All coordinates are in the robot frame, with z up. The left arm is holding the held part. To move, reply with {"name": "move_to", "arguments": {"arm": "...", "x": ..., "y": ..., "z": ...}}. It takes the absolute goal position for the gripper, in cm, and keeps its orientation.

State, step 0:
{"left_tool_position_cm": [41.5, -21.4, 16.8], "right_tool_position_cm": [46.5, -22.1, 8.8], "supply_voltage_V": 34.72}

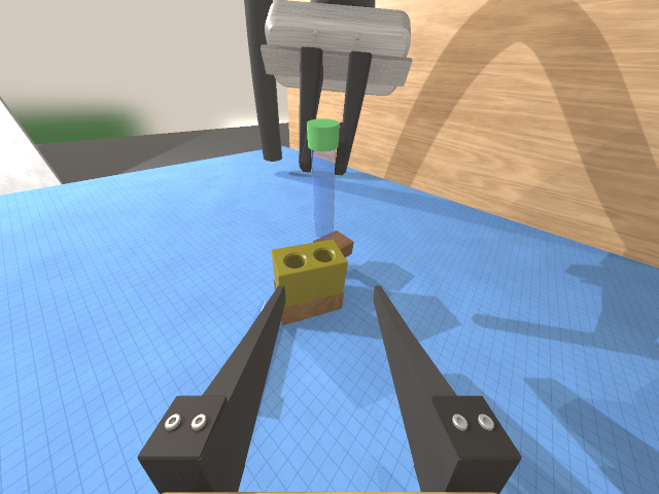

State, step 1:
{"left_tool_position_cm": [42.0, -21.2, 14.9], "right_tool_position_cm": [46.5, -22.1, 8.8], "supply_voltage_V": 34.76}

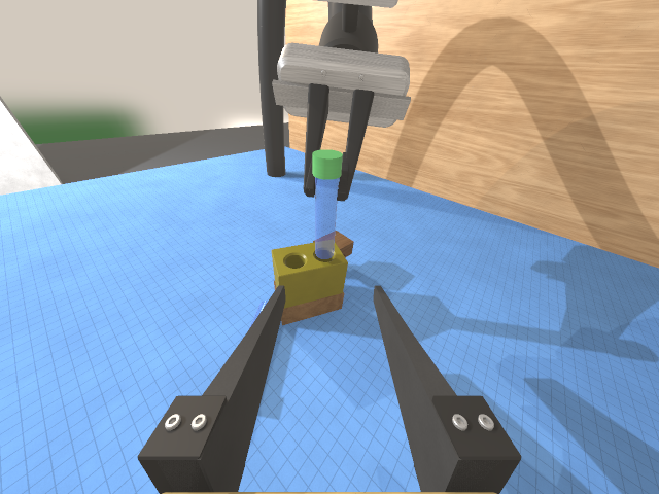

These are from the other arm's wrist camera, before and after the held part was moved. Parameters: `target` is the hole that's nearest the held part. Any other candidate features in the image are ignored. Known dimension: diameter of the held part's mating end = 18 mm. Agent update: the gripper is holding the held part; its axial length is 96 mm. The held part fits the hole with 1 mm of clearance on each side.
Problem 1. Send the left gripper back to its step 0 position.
{"name": "move_to", "arguments": {"arm": "left", "x": 41.5, "y": -21.4, "z": 16.8}}
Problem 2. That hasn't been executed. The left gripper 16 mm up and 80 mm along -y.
{"name": "move_to", "arguments": {"arm": "left", "x": 42.0, "y": -29.2, "z": 16.5}}
